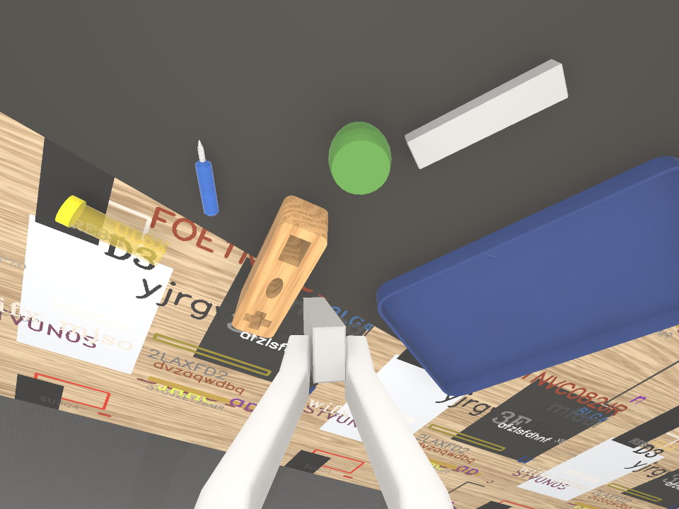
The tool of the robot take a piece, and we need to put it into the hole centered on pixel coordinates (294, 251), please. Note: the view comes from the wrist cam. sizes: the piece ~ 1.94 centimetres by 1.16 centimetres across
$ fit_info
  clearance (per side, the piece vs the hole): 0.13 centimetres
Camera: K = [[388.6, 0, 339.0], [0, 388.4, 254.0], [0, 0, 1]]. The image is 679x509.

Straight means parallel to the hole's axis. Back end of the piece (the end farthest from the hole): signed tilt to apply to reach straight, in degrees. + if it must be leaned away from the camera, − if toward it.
37°
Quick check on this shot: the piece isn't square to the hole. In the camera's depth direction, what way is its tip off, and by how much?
Away from the camera, 37°
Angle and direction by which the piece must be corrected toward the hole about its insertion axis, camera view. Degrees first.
25° clockwise
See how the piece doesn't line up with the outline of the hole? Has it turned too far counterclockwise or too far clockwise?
counterclockwise
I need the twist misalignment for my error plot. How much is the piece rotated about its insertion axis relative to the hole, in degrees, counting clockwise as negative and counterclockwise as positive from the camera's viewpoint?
25°
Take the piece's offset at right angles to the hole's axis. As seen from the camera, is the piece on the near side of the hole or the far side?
far
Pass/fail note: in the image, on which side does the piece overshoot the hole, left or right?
Right
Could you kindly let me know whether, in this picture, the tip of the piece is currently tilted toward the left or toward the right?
The tip is tilted toward the left.
